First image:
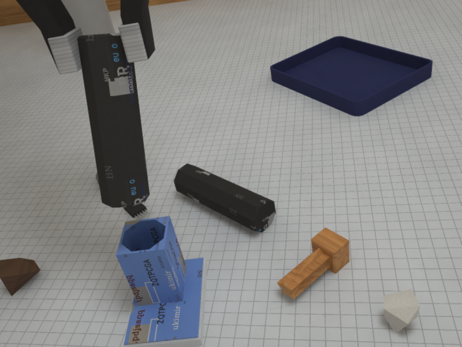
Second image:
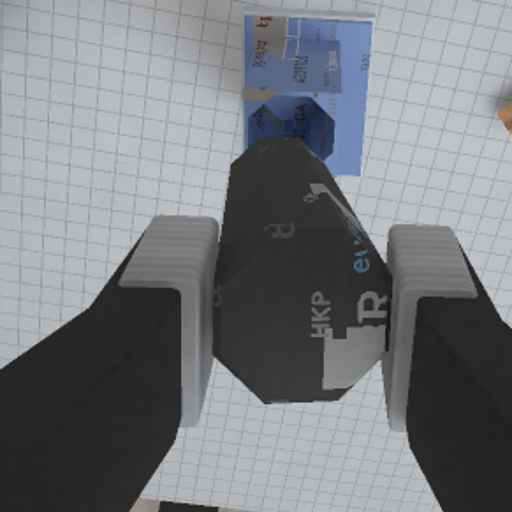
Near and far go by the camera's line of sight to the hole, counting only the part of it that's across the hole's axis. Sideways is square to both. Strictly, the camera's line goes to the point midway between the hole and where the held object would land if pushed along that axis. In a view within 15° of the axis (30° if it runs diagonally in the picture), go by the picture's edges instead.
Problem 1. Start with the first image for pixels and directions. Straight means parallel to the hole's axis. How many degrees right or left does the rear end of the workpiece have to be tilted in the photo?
13° left.

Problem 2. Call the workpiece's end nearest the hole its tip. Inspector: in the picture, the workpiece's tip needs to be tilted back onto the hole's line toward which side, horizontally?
Right

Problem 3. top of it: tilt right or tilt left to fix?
left

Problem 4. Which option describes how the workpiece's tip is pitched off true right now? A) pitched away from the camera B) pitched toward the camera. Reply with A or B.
B

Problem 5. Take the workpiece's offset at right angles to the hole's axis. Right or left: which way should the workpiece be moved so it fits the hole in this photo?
right

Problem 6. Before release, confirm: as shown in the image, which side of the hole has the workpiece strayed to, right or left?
Left

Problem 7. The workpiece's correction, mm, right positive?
2 mm
